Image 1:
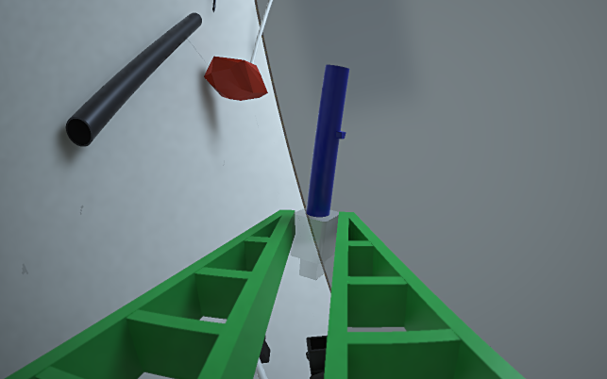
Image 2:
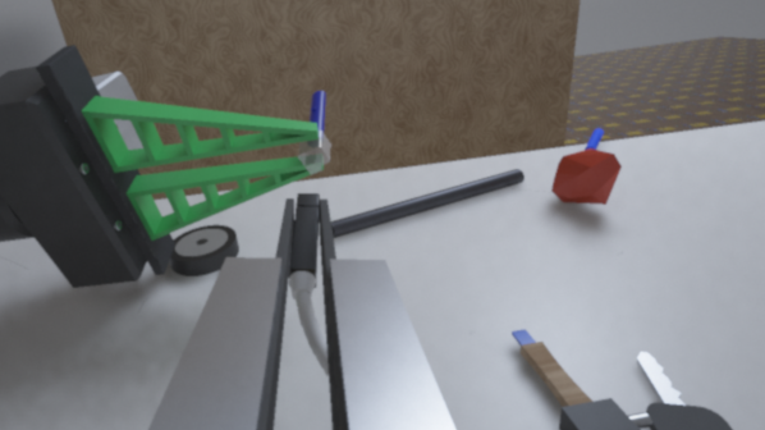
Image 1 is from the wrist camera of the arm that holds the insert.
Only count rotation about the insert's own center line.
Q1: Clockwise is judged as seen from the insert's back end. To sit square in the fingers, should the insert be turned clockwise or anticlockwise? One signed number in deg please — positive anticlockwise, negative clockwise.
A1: 21
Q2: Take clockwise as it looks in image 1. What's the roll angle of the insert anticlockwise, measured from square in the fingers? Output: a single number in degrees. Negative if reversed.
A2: -21
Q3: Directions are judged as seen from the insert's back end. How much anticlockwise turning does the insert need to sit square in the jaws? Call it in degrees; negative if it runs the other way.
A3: 21
